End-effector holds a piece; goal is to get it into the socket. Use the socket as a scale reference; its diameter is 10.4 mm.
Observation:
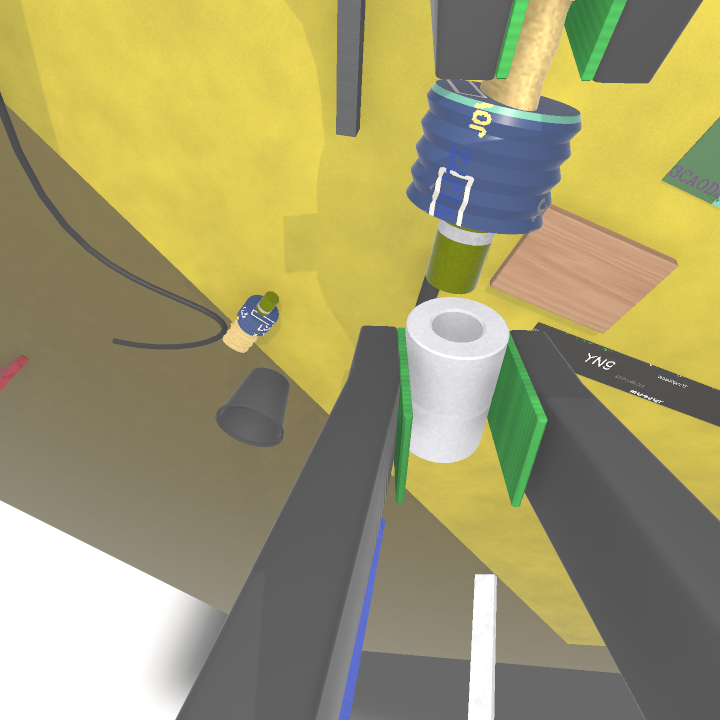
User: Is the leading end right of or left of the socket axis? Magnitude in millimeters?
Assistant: Left, 2.9 mm
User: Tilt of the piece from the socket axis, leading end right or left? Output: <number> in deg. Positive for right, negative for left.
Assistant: -7
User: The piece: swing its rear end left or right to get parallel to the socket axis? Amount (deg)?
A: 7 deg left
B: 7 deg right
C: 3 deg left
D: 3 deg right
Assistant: A
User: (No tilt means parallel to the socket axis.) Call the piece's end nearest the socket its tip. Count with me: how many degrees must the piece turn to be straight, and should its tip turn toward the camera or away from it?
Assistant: 5 degrees, away from the camera.
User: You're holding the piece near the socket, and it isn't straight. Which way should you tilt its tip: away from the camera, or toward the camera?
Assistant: away
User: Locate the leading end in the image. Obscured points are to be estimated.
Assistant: (450, 281)
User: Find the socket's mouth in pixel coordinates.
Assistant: (457, 324)
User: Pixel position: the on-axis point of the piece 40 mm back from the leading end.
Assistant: (527, 28)
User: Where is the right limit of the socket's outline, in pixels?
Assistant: (483, 328)
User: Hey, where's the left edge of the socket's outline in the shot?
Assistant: (432, 320)
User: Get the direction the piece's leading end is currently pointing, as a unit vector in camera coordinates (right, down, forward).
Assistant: [-0.15, 0.78, 0.61]
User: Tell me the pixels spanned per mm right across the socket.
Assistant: 5.0
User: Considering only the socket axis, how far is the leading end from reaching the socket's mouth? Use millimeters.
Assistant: 10.2 mm
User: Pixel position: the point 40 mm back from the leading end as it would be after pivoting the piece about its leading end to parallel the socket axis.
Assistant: (491, 25)
